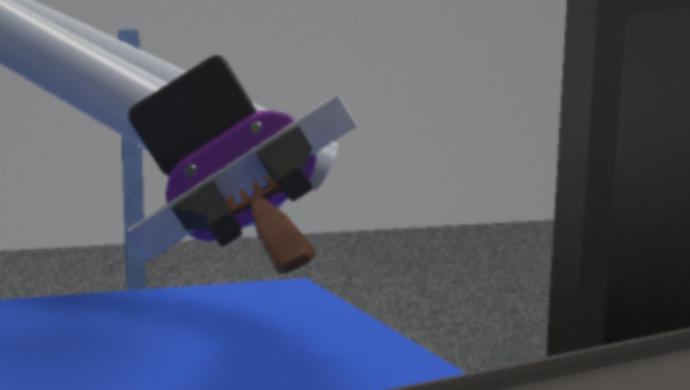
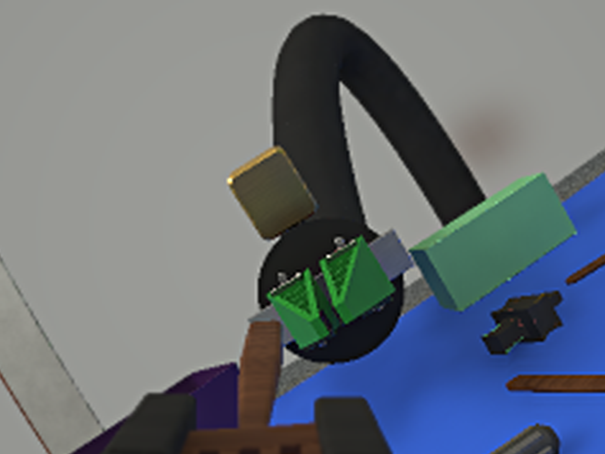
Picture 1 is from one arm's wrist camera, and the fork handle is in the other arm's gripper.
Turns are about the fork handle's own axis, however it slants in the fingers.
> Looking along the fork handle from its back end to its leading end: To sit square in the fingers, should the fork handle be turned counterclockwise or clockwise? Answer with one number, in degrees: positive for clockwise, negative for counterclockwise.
+5
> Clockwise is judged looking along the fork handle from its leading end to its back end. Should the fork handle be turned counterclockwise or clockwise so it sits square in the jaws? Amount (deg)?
counterclockwise, 5°
